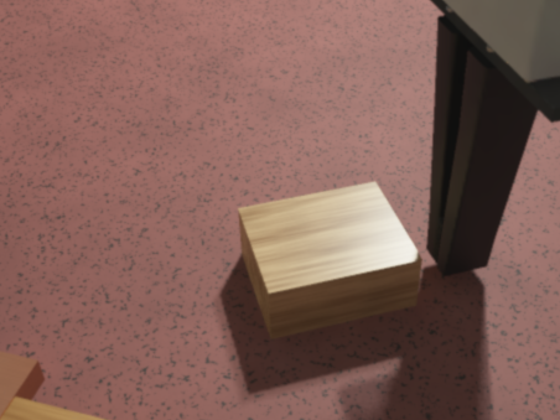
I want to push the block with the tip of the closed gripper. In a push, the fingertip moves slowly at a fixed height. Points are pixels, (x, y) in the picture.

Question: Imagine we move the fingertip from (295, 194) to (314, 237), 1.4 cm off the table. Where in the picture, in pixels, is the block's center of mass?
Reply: (325, 256)

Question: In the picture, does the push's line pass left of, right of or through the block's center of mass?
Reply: Through it

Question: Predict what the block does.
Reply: It slides along with almost no turn.
